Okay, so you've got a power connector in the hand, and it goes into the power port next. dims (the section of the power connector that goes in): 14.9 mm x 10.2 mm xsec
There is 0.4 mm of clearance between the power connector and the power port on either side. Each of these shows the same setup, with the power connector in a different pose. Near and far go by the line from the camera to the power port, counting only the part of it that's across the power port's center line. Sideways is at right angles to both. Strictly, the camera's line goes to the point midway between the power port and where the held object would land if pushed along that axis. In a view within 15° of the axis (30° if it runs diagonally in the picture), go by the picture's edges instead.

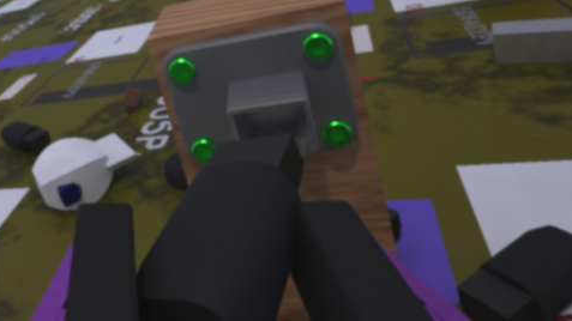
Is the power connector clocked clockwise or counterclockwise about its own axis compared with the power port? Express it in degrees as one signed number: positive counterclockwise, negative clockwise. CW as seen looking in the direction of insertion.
+9

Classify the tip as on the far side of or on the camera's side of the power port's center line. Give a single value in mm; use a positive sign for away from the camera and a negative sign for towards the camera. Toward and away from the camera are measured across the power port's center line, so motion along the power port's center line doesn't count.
-5.8
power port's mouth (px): (272, 131)
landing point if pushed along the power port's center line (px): (262, 107)
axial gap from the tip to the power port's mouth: 21.7 mm

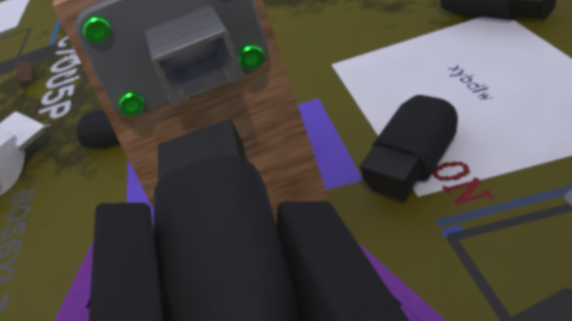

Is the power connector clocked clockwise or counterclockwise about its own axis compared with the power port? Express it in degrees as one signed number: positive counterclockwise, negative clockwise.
+4

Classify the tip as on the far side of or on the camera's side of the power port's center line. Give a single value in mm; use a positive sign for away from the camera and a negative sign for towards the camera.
+3.1
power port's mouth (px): (198, 68)
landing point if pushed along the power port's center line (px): (182, 87)
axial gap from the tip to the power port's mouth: 24.1 mm

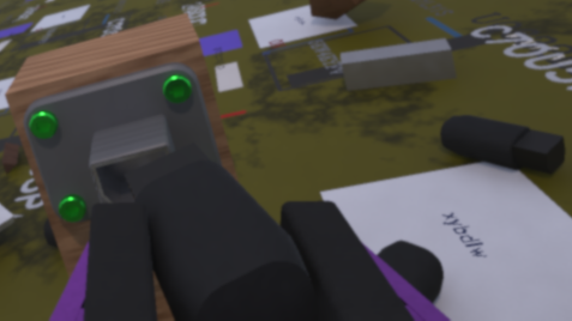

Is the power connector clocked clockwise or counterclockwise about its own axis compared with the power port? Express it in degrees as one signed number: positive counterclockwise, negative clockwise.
+4

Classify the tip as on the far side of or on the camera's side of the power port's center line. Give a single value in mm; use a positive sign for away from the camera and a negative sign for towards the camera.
-6.6
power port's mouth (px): (136, 181)
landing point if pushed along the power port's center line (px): (164, 151)
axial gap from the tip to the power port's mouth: 12.1 mm

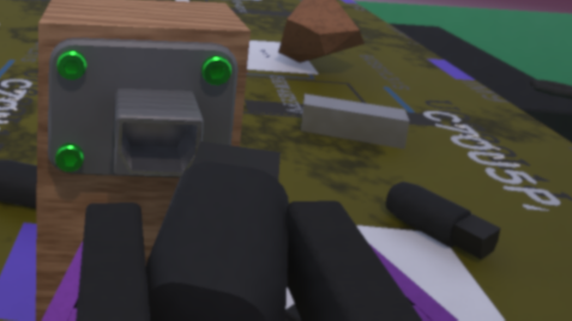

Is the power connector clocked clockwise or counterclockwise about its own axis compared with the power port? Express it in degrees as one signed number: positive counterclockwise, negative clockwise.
+3
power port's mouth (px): (158, 147)
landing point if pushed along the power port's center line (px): (228, 145)
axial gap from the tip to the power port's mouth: 10.1 mm

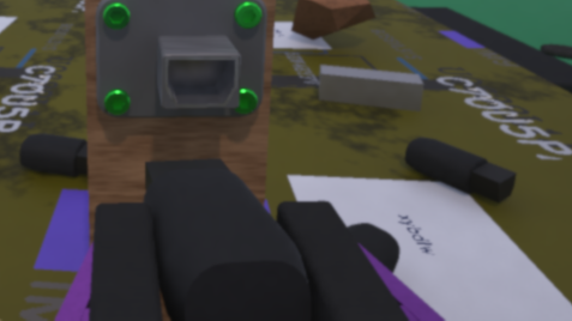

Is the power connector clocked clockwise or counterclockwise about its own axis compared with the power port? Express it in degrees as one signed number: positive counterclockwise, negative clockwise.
0

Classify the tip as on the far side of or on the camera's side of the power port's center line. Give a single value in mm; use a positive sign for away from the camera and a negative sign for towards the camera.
+9.4
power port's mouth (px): (201, 82)
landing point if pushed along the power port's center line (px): (170, 129)
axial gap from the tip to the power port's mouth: 24.4 mm
